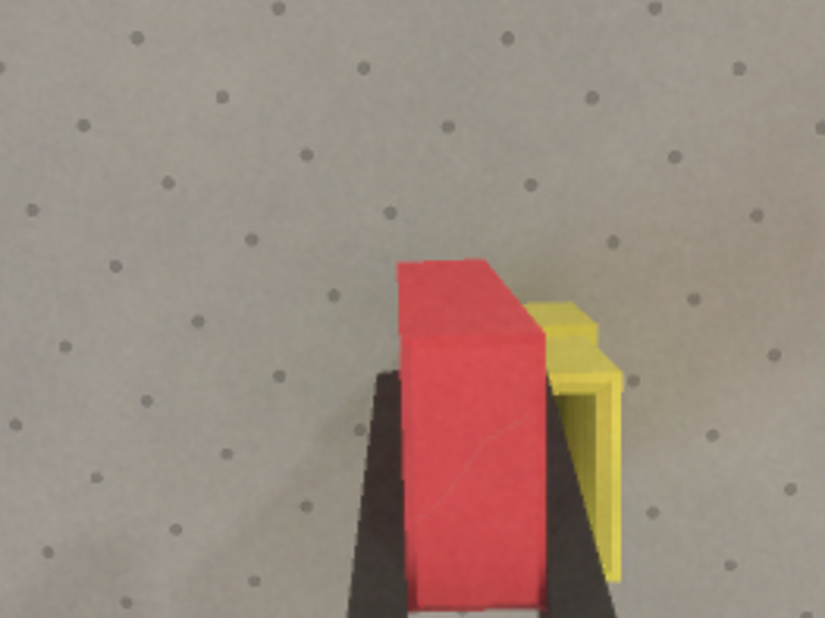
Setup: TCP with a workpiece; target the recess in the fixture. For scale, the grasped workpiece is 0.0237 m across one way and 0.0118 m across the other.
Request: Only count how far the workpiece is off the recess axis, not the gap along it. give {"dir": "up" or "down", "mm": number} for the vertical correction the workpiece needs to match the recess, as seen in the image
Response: {"dir": "down", "mm": 20.9}
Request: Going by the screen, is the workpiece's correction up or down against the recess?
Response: The correction is down on the screen.
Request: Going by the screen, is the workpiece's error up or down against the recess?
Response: The error is up on the screen.
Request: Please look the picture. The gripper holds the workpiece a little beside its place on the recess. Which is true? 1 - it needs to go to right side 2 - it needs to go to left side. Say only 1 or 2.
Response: 1
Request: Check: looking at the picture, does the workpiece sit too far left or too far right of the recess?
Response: Too far left
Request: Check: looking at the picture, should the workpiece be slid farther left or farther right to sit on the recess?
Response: Farther right
